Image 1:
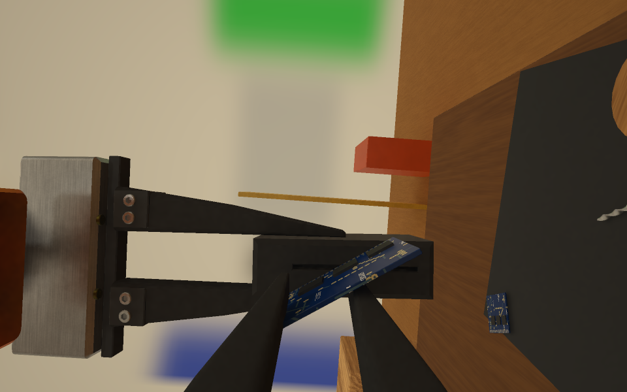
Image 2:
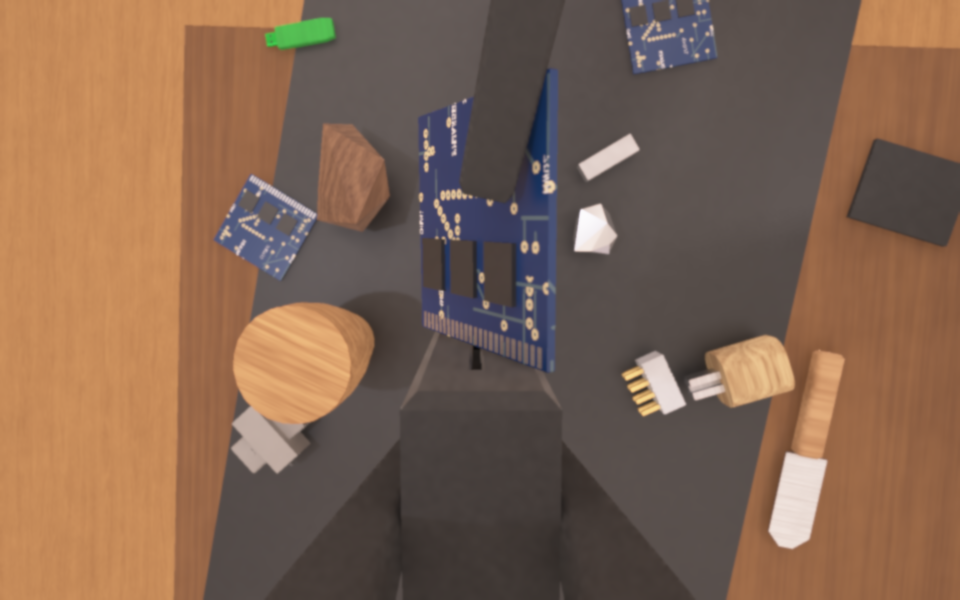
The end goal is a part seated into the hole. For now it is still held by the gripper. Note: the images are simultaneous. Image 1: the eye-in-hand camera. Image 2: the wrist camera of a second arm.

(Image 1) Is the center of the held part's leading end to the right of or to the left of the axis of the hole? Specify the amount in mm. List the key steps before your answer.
Leading end at (338, 268), hole at (355, 268)
Gap along the axis ≈ 0.9 mm
Pushed straight in, it lands at (338, 268)
Its miss has a component of 16.5 px to the left
Scale that way ≈ 2.48 px/mm
Offset = 16.5 / 2.48 = 6.7 mm
=> Left, 6.7 mm
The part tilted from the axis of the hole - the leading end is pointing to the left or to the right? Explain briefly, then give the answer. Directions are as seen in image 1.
Leading end at (338, 268)
30 mm back along its center line: (339, 281)
If it were straight, that would be at (343, 282)
The difference has a component of 3.4 px to the left
At about 3.09 px/mm, that's 3.4 / 3.09 = 1.1 mm
Its rear end leans asin(1.1 / 30) = 2° that way, so its leading end points to the right
=> Right
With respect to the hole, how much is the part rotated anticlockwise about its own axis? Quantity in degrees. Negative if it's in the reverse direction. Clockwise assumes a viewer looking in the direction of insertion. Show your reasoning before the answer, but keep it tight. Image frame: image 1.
Across its leading end, its midline runs from (285, 297) to (392, 239)
Matched to the hole, that would run from (278, 266) to (400, 269)
So it's rolled about 30° anticlockwise
=> 30
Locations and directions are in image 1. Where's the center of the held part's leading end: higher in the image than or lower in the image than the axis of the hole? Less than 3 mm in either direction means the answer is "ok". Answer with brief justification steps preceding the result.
Leading end at (338, 268), hole at (355, 268)
Gap along the axis ≈ 0.9 mm
Pushed straight in, it lands at (338, 268)
Its miss has a component of 0.1 px toward the top of the picture
Scale that way ≈ 2.49 px/mm
Offset = 0.1 / 2.49 = 0.0 mm
=> ok
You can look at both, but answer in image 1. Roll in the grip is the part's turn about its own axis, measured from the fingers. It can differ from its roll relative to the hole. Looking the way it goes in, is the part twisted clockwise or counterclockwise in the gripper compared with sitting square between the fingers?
It's twisted counterclockwise in the gripper.
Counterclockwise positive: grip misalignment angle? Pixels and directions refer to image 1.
+30°
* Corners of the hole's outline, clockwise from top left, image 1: (293, 264), (417, 267), (417, 271), (293, 269)
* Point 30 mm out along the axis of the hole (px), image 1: (363, 282)
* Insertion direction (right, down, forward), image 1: [0.02, 0.03, 1.00]
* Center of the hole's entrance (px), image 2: (476, 344)
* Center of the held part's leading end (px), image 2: (476, 345)
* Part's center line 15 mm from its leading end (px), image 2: (476, 272)
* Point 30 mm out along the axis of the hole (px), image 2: (476, 203)
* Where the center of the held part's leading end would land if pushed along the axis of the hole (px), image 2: (476, 349)
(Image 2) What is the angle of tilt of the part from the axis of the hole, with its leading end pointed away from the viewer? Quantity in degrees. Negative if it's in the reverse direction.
2
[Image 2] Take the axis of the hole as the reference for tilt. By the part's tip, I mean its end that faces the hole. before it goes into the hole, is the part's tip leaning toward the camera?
no
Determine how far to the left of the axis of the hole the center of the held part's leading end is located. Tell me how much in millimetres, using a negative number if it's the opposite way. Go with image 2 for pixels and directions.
-0.1
